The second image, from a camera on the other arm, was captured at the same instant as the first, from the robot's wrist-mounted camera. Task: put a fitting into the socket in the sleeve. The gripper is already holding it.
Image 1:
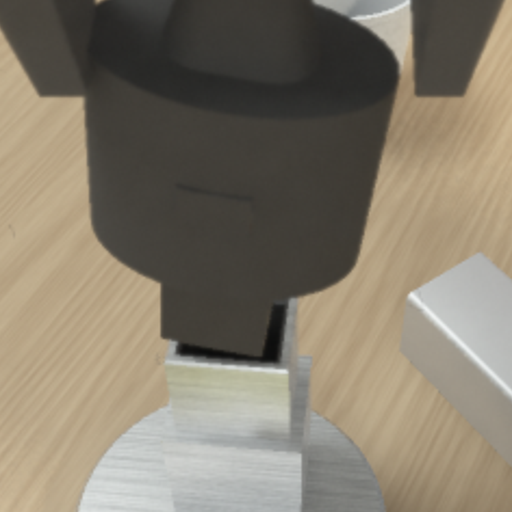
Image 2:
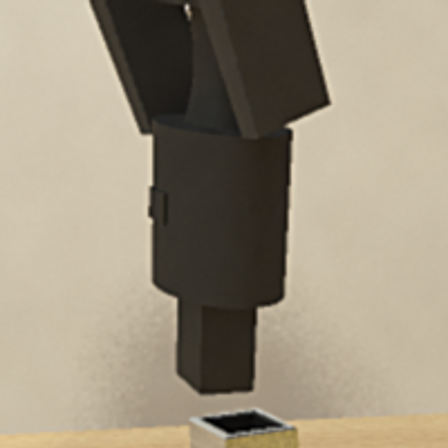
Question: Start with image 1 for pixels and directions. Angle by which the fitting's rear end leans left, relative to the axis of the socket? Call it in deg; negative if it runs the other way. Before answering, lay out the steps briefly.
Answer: Leading end at (218, 320)
30 mm back along its center line: (231, 156)
If it were straight, that would be at (202, 161)
The difference has a component of 29.9 px right
At about 8.8 px/mm, that's 29.9 / 8.8 = 3.4 mm
Its rear end leans asin(3.4 / 30) = 7° that way, so its leading end points left
Answer: -7

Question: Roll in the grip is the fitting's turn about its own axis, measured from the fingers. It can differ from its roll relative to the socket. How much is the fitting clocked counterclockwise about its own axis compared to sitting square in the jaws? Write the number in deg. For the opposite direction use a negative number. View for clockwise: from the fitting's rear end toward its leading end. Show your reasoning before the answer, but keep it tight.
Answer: Across its leading end, its midline runs from (171, 311) to (265, 329)
Square in the fingers, that would run from (170, 317) to (265, 323)
So it's rolled about 8° clockwise
Answer: -8

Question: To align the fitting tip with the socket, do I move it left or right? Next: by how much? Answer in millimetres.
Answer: Right, 2.0 mm

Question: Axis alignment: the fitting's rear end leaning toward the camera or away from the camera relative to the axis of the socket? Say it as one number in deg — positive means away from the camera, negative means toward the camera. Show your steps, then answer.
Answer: If it were straight, the fitting would be seen about 37° from end-on
It's seen about 39° from end-on
Its rear end leans 39 - 37 = 2° away from the camera, so its leading end points toward the camera
Answer: 2

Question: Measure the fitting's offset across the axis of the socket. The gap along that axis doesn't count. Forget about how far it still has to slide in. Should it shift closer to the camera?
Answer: No

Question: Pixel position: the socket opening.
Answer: (232, 326)

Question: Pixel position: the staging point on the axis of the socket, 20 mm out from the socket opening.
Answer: (225, 234)

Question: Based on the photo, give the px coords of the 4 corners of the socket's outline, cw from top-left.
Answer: (191, 294), (284, 302), (276, 360), (179, 352)

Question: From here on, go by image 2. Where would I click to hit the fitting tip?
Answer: (214, 383)

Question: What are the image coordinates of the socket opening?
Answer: (242, 422)

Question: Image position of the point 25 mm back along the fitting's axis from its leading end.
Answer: (218, 245)

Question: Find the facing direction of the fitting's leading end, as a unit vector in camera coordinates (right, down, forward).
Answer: [-0.05, 0.92, 0.39]

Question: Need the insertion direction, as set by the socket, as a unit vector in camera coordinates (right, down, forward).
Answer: [0.03, 0.95, 0.32]

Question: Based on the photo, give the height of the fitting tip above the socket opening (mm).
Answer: 7.6 mm

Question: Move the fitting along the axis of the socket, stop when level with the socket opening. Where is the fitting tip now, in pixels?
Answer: (216, 424)

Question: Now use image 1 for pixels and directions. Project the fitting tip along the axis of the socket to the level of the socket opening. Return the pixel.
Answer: (221, 352)
